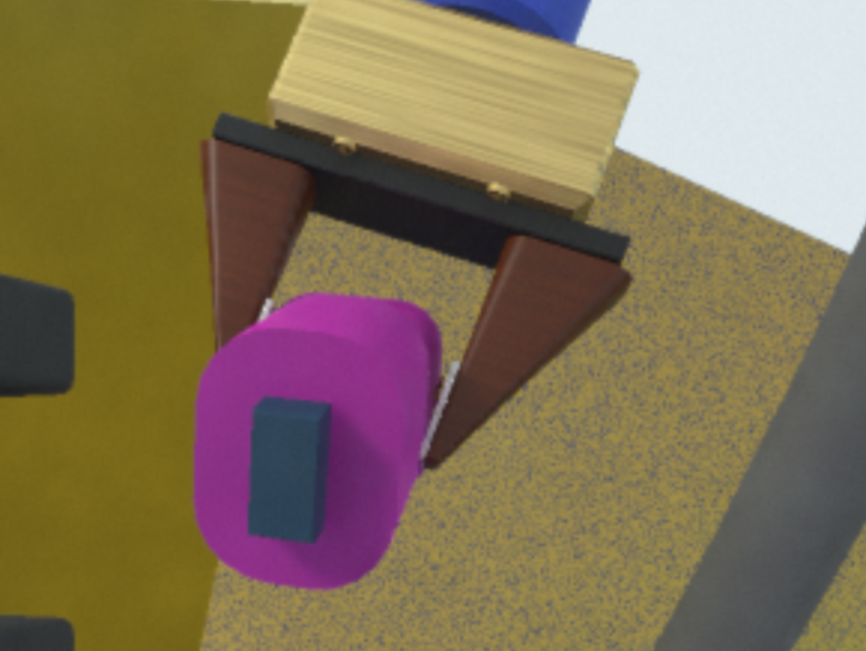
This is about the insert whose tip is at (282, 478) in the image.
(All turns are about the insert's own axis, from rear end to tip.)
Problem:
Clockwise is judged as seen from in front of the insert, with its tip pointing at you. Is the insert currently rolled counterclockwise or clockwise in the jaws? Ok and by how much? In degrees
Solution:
counterclockwise, 13 deg
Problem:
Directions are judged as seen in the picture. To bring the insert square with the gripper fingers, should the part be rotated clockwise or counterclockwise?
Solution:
clockwise
